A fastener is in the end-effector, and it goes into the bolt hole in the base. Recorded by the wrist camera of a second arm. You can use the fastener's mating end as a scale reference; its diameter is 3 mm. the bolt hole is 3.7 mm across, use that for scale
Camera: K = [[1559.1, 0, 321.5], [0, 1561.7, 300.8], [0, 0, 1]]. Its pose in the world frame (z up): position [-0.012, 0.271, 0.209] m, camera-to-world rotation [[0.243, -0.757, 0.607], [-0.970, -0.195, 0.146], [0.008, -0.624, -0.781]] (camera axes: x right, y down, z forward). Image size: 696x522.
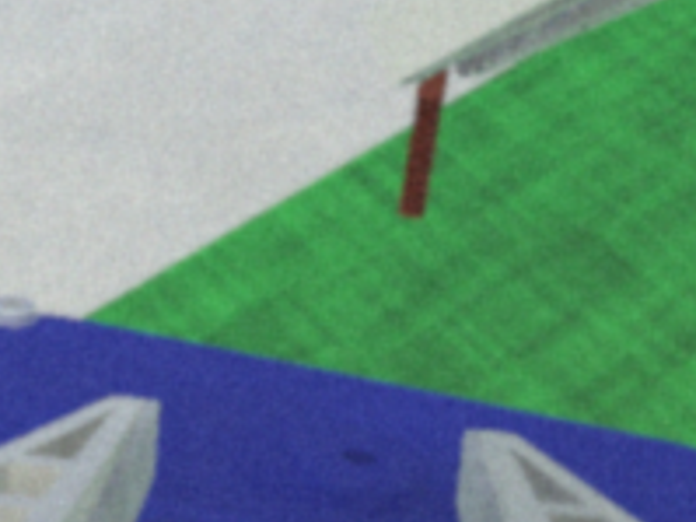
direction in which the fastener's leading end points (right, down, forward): [-0.14, 0.93, 0.34]
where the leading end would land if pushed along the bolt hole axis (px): x=371, y=458
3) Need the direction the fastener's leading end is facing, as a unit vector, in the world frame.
[-0.53, 0.00, -0.85]
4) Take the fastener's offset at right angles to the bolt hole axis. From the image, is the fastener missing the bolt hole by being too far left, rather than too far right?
No
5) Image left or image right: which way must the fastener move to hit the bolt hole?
Image left
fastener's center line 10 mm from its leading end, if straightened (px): x=426, y=118
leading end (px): x=411, y=214
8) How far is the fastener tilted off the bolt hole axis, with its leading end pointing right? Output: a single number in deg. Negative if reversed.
0
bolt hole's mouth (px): x=359, y=455
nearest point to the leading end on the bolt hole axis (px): x=398, y=211
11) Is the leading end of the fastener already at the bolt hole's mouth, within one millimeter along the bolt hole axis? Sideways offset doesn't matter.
no
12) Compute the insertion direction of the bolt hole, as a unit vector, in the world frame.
[-0.53, 0.00, -0.85]
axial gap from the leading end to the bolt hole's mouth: 27.8 mm
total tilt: 0 deg
